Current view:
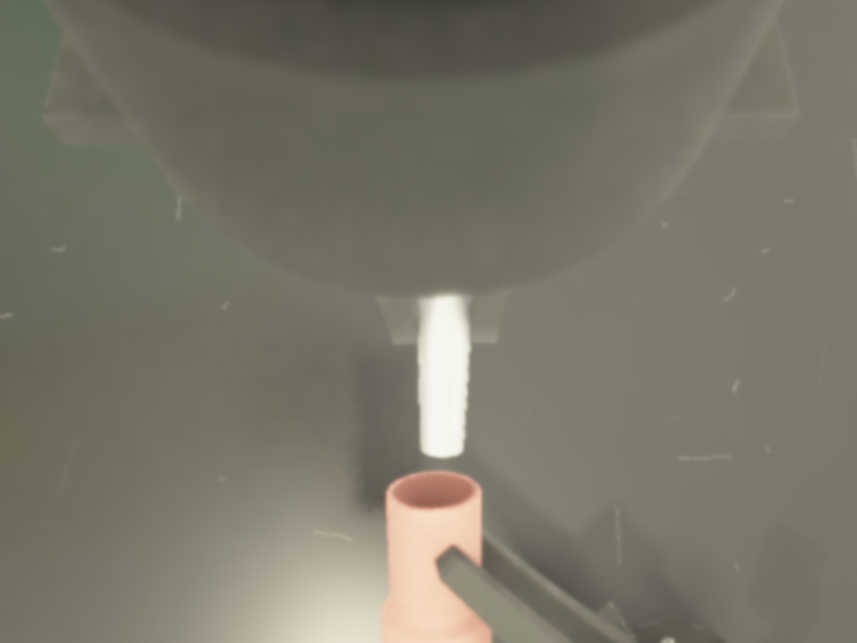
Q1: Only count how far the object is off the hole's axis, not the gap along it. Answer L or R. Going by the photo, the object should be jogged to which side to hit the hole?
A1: L
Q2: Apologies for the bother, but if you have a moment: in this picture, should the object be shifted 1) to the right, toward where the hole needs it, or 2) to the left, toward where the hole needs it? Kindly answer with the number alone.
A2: 2
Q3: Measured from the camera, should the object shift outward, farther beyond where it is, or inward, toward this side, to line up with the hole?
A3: Inward
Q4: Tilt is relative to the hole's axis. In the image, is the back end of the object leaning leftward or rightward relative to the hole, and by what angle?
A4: Rightward, 2°
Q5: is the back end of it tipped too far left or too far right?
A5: right
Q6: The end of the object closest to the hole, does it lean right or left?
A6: It leans left.
